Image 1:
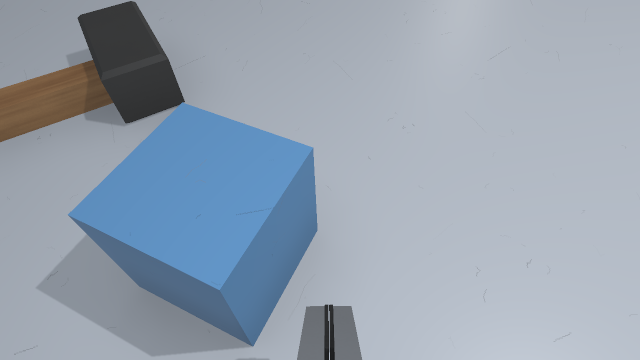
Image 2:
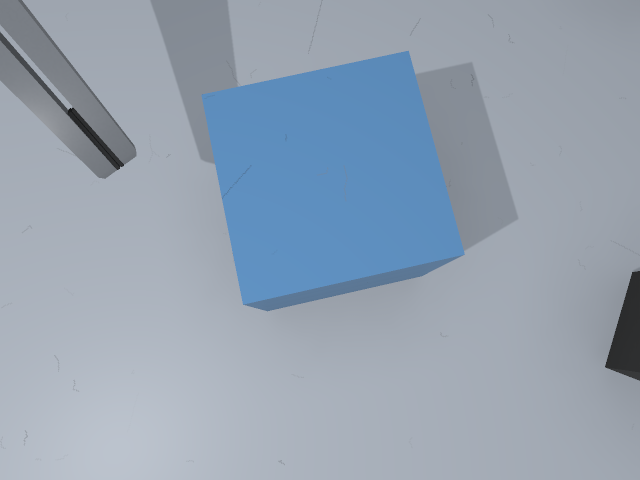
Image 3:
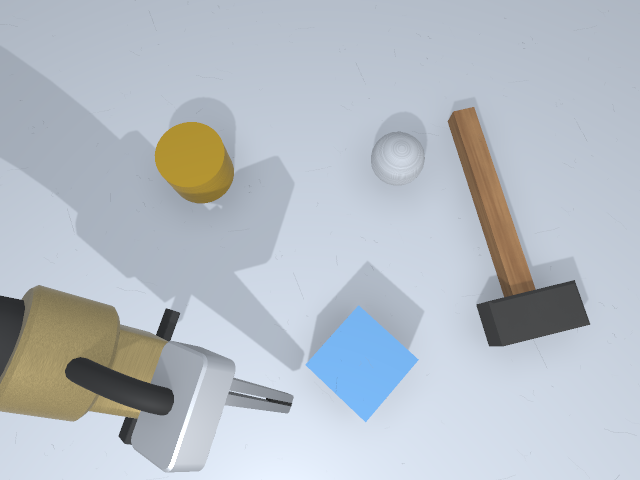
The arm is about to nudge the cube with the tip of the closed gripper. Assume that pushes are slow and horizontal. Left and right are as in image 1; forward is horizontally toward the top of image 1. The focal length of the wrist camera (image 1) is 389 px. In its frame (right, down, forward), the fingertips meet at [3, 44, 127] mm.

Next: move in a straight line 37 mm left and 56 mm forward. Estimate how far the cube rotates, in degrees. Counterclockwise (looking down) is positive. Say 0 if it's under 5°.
21

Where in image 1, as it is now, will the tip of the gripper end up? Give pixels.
[237, 179]

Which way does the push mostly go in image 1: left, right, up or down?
up

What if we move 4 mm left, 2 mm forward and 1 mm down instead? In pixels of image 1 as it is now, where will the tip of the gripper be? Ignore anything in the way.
[315, 309]

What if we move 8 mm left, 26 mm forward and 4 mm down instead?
[307, 248]

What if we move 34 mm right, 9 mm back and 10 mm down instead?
[430, 350]

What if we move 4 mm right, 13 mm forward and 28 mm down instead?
[337, 304]

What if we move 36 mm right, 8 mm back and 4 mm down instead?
[440, 342]

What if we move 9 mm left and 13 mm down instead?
[302, 326]
